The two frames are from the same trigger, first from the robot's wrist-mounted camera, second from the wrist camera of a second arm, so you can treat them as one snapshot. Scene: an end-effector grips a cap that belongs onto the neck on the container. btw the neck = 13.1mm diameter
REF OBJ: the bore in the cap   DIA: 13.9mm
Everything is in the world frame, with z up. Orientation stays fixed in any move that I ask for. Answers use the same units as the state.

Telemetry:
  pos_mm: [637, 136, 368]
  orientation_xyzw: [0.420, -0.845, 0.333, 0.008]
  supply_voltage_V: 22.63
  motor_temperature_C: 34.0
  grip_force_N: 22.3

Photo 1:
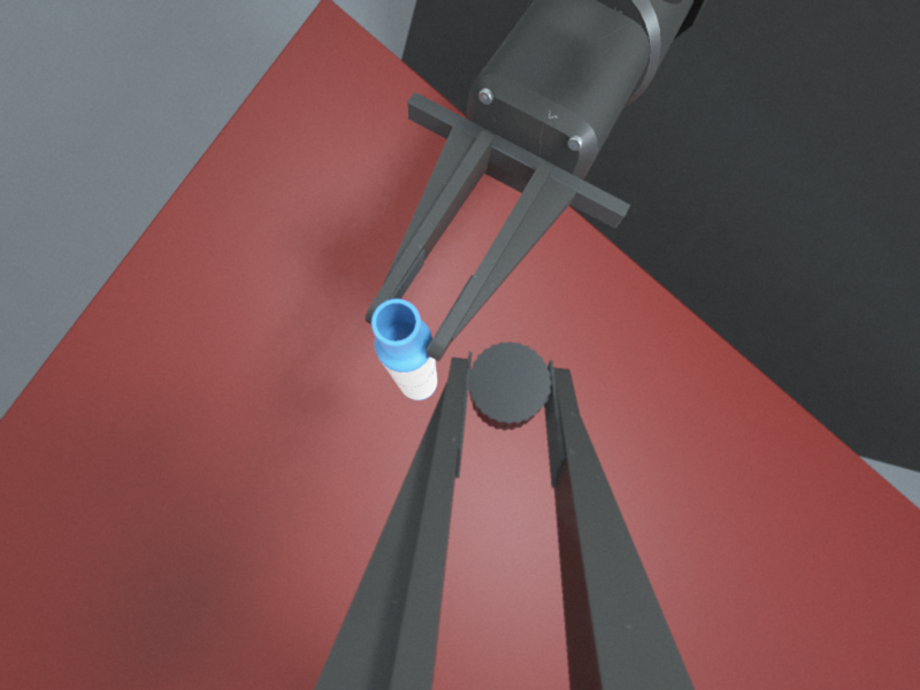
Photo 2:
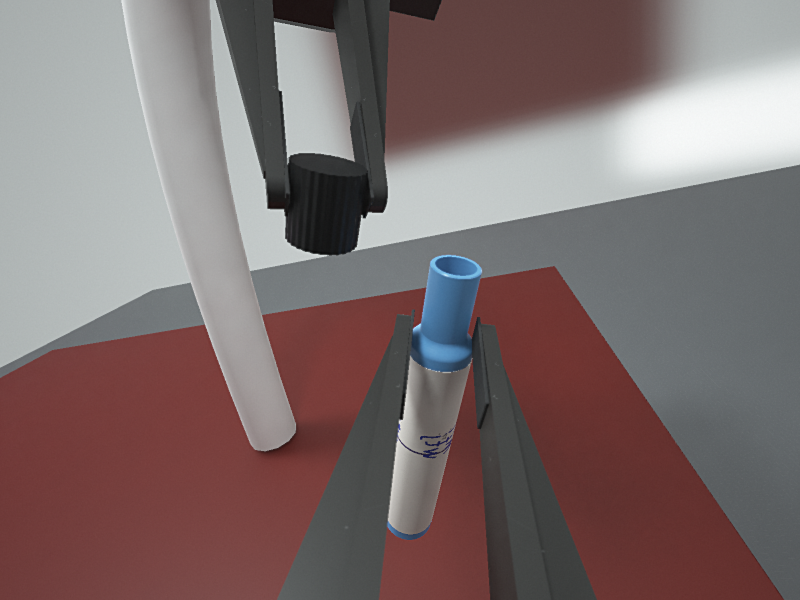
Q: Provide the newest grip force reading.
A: 22.3 N
